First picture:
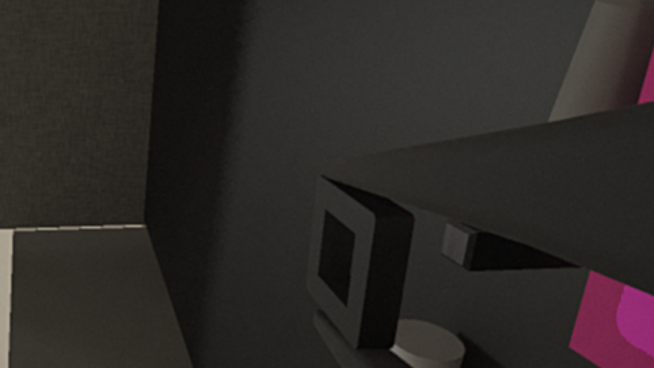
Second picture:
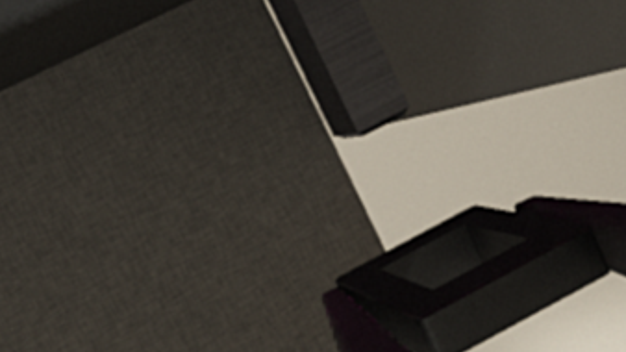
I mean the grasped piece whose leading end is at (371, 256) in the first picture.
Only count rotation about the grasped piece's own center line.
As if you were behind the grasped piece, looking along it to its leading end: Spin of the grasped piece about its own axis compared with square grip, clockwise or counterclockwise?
Clockwise

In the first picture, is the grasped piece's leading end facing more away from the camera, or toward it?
Away

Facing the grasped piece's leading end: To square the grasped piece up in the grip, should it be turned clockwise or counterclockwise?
Clockwise

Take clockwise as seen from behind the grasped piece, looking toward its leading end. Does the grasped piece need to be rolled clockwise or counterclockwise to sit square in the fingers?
Counterclockwise

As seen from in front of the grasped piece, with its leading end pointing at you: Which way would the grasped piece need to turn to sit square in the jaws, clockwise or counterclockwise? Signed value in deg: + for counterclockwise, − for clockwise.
-8
